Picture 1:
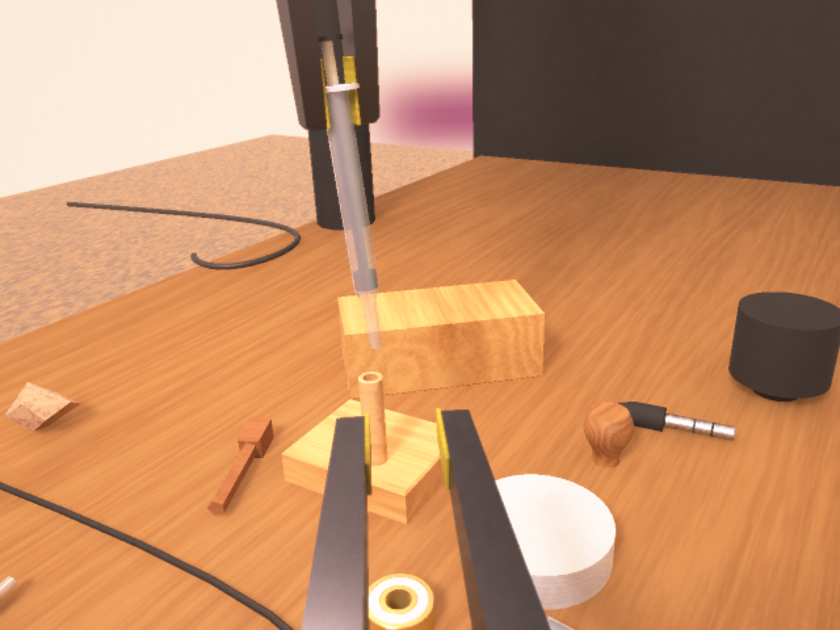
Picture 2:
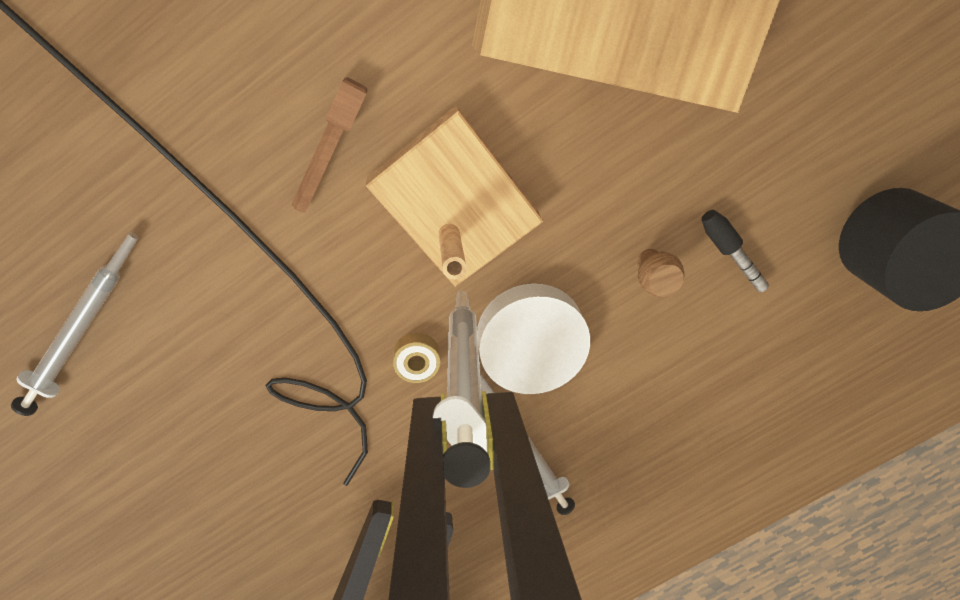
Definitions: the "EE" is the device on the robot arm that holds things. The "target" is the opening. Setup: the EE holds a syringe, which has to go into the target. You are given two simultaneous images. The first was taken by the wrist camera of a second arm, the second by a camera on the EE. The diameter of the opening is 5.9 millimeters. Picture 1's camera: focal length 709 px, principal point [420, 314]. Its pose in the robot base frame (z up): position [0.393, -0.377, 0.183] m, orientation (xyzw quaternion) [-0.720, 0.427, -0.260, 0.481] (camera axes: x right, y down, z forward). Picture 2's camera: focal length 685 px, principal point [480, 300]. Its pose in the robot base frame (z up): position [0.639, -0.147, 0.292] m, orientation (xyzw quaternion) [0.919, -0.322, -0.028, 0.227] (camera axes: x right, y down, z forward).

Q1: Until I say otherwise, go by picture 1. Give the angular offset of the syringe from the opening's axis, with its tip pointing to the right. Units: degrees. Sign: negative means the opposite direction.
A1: +5
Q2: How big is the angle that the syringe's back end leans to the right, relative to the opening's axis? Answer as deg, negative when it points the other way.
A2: -5
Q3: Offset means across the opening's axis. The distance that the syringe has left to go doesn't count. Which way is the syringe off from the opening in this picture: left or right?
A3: right
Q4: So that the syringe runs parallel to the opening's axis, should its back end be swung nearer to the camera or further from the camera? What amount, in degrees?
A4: 4° nearer
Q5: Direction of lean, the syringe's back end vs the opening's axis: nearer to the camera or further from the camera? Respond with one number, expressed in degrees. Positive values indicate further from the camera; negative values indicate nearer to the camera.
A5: +4
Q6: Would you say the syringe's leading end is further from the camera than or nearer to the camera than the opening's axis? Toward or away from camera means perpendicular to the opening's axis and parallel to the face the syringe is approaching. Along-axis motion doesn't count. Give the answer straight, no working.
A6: nearer
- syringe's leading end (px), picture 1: [376, 346]
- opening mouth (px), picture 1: [370, 377]
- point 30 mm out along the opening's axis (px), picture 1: [365, 305]
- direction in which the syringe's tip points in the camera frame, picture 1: [0.13, 0.93, 0.34]
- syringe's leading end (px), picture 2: [462, 295]
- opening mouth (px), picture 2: [454, 268]
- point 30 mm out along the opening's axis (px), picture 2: [459, 302]
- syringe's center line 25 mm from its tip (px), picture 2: [462, 322]
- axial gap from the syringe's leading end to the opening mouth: 14.7 mm
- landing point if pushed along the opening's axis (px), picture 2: [459, 279]
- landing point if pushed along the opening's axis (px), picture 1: [379, 381]
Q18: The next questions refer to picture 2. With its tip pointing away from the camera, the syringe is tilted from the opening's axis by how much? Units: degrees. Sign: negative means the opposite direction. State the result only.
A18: +6
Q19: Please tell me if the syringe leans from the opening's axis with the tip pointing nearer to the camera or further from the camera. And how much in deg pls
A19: 6° further
